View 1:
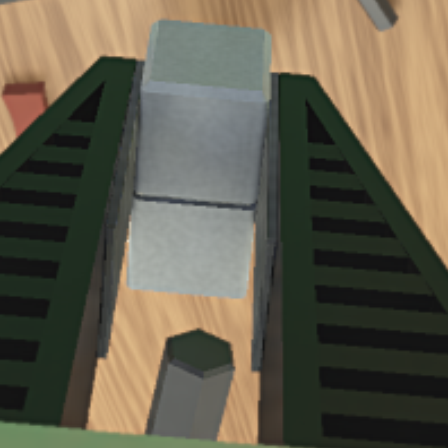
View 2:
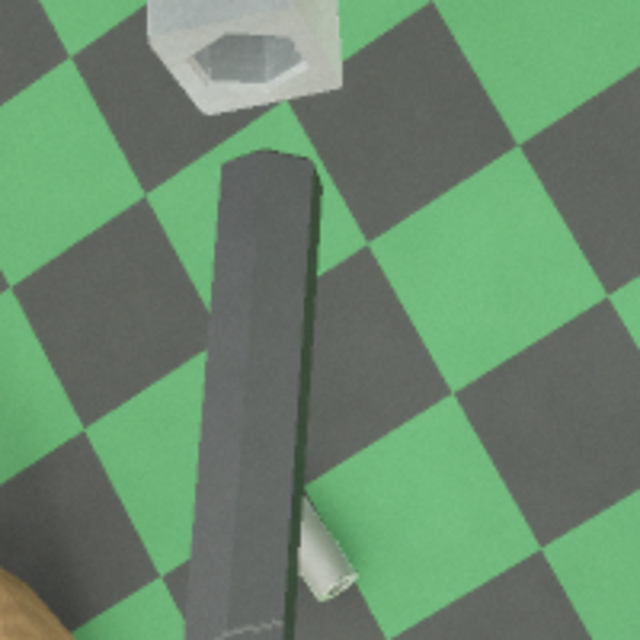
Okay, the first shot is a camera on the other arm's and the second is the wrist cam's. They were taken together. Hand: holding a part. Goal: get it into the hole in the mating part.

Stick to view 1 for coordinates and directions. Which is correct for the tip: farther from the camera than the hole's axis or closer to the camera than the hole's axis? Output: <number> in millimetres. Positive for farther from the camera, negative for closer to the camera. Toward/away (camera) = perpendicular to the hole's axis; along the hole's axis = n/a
-2.2
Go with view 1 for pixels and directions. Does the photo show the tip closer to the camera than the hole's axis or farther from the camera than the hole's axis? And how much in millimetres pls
2.2 mm closer
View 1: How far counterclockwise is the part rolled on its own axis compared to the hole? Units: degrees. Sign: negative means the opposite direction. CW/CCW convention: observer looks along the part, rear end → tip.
-7
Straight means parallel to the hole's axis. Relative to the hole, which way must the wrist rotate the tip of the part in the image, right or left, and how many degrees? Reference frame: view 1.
Left, 6 degrees
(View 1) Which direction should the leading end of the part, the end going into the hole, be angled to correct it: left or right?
left
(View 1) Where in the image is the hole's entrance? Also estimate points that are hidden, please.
(189, 252)
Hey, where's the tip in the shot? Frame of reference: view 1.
(201, 349)
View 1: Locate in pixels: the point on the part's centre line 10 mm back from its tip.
(183, 422)
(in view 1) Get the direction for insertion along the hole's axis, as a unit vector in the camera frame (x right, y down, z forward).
[0.10, -0.89, -0.45]
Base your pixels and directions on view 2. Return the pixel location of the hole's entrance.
(248, 63)
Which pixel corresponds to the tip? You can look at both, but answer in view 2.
(272, 169)
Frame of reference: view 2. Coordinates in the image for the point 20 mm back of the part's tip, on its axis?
(255, 414)
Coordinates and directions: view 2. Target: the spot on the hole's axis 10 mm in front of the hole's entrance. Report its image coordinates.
(254, 177)
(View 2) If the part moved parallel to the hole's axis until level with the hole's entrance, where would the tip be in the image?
(265, 44)
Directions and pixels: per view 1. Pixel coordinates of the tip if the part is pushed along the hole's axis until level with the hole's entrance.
(209, 267)
